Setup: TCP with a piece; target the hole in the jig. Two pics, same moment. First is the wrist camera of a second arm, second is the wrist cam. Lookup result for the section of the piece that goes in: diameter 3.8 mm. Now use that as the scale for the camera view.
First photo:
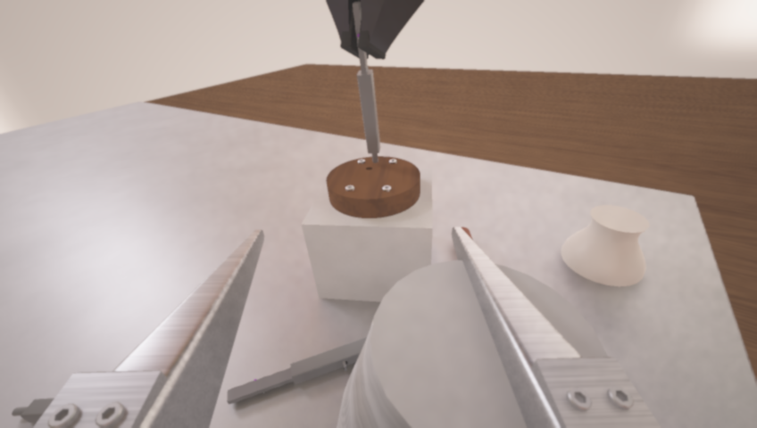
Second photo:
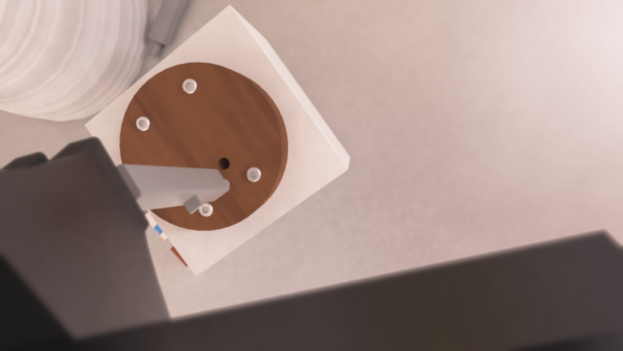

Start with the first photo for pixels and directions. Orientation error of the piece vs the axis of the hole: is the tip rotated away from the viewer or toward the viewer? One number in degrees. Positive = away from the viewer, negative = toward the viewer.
8

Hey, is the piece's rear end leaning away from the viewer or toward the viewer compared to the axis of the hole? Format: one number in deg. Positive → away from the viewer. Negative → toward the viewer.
-8

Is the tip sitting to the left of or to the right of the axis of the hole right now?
right

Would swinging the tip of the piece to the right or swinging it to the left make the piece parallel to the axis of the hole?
left

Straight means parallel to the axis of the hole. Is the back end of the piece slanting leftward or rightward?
It slants leftward.

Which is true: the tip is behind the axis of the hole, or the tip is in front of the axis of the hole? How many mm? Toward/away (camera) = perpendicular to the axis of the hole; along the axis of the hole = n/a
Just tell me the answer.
5 mm behind

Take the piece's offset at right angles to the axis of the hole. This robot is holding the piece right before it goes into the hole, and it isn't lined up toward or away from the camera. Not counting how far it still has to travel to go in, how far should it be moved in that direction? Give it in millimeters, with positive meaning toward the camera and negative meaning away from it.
+5 mm
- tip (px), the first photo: x=375, y=161
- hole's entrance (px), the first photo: x=369, y=168
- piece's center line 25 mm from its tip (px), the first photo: x=371, y=124
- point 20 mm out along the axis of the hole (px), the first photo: x=366, y=137
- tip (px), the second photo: x=224, y=184
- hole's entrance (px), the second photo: x=223, y=163
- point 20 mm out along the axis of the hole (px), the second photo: x=201, y=170
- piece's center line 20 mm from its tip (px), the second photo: x=196, y=185
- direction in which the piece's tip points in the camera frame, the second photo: [0.18, 0.01, 0.98]
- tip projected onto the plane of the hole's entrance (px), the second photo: x=226, y=183
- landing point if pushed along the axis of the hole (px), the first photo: x=375, y=164

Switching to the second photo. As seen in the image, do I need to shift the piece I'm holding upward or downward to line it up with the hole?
upward

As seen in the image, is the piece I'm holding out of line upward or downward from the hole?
downward

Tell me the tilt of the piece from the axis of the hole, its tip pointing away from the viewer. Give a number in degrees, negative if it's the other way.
-1

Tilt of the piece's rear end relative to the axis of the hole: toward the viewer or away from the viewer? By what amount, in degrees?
1 degree away
